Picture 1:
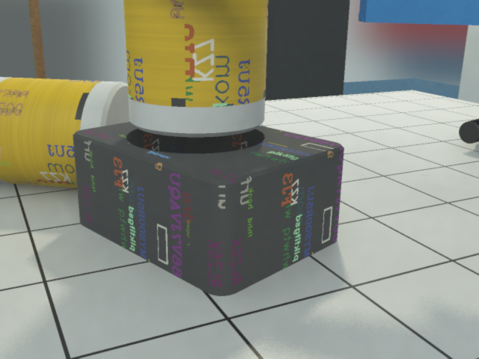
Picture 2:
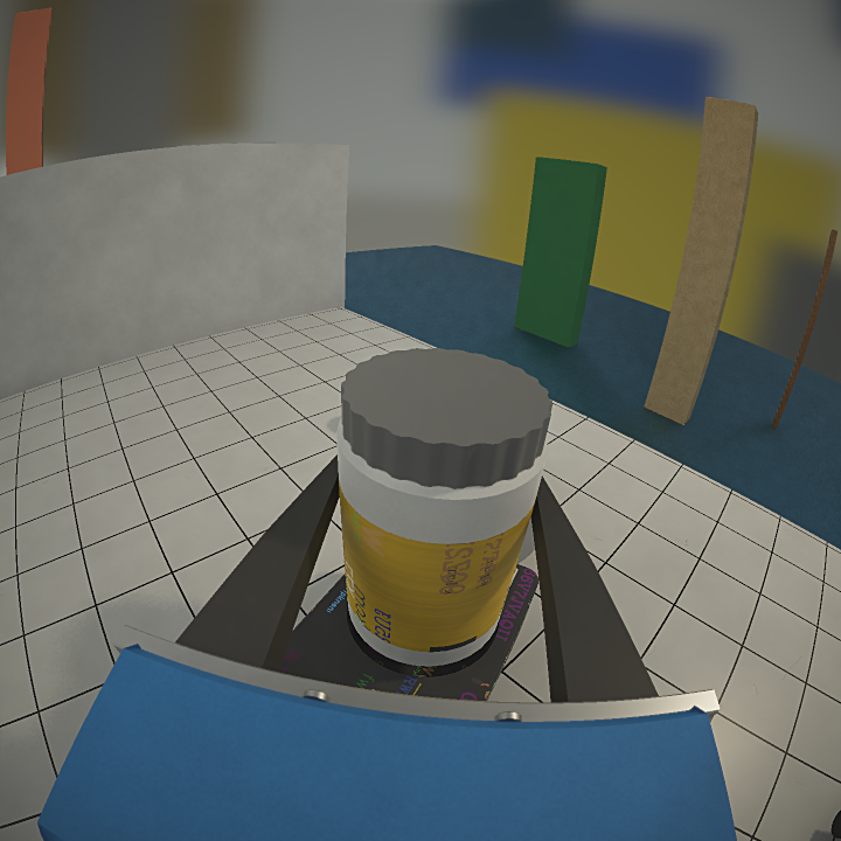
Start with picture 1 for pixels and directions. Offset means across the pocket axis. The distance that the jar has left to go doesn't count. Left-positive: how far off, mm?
-0.7 mm
